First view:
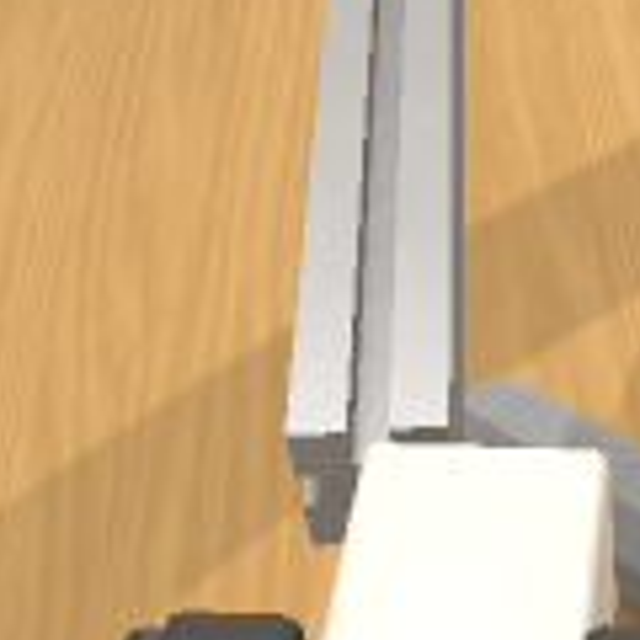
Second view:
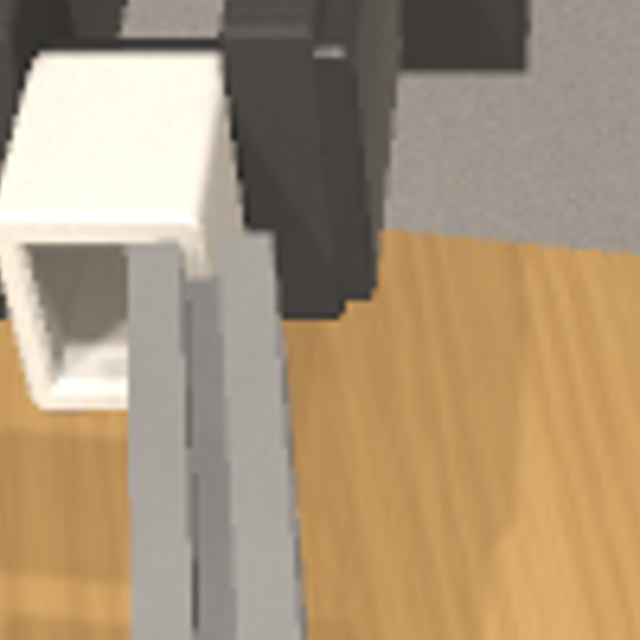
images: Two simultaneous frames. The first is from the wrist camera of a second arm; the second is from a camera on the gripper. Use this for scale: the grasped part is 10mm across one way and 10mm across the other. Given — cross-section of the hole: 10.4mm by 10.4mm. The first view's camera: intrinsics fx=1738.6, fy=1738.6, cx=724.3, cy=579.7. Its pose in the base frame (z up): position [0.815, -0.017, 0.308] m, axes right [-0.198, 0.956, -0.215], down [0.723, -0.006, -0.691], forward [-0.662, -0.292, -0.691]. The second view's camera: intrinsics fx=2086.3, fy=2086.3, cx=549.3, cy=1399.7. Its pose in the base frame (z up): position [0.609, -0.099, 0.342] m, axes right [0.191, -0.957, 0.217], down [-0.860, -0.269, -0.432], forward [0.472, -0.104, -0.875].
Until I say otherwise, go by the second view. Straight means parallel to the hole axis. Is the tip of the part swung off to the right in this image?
No.

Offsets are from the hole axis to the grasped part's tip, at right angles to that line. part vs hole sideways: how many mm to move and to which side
6.4 mm, left

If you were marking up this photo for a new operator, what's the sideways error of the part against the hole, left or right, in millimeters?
Right, 6.4 mm

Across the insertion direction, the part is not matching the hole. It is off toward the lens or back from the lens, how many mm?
Toward the lens, 4.3 mm.

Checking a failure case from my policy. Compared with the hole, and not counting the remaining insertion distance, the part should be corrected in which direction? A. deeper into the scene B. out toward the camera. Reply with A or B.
A
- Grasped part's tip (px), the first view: (378, 487)
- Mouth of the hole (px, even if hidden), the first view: (496, 526)
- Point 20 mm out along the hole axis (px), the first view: (528, 321)
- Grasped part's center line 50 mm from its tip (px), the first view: (396, 57)
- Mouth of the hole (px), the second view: (112, 320)
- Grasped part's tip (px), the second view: (209, 307)
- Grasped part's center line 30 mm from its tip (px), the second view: (222, 589)
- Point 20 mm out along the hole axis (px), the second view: (74, 499)
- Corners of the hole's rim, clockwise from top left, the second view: (24, 250), (171, 249), (195, 386), (56, 386)
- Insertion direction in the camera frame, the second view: [0.02, -0.87, 0.50]
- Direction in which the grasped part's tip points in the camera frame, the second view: [-0.11, -0.86, 0.49]
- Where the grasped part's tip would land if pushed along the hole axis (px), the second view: (211, 296)
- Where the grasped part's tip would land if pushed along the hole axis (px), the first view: (375, 502)
